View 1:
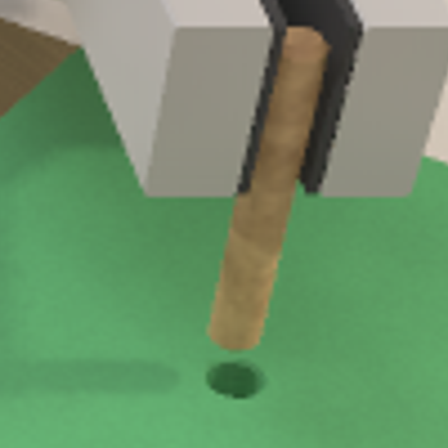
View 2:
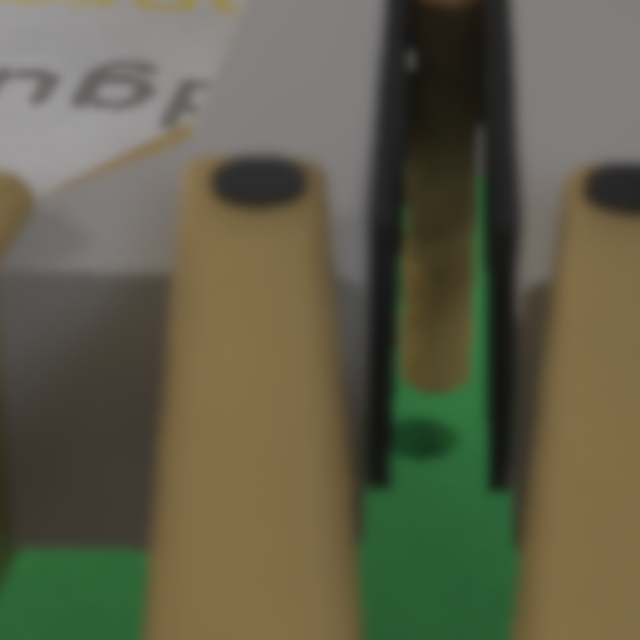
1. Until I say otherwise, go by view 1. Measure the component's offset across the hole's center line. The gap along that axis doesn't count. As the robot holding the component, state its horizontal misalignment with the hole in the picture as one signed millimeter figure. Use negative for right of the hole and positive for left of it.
+1 mm
